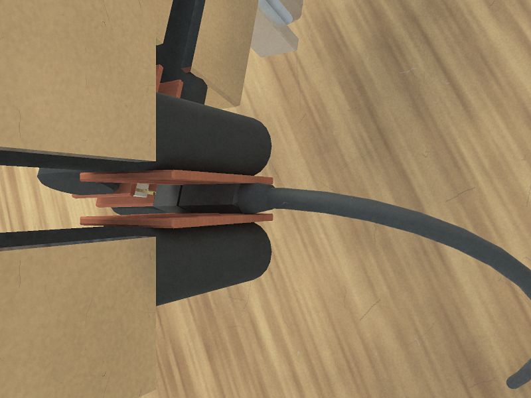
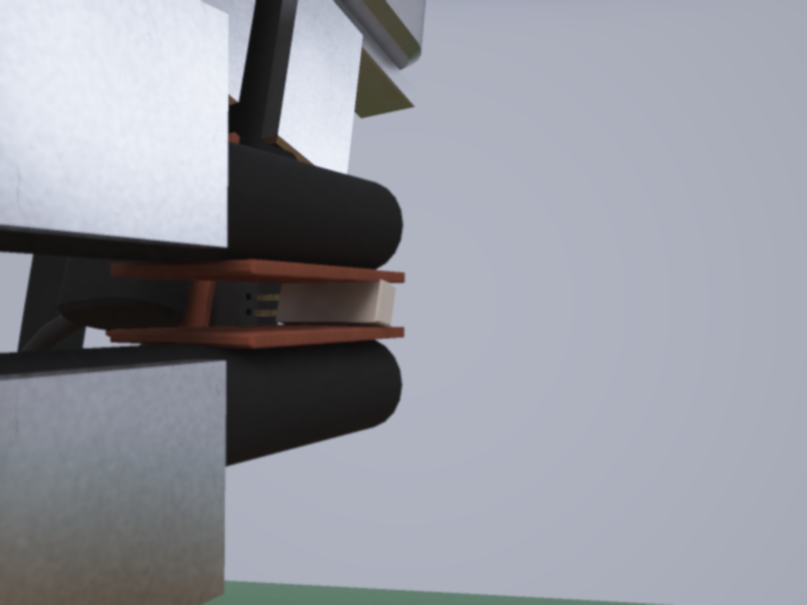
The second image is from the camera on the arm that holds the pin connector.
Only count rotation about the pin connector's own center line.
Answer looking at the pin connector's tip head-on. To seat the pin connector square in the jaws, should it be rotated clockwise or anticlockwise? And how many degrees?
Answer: 13 degrees clockwise
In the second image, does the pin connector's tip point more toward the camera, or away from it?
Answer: Away
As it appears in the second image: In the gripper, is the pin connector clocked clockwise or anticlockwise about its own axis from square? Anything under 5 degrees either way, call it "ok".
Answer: Clockwise
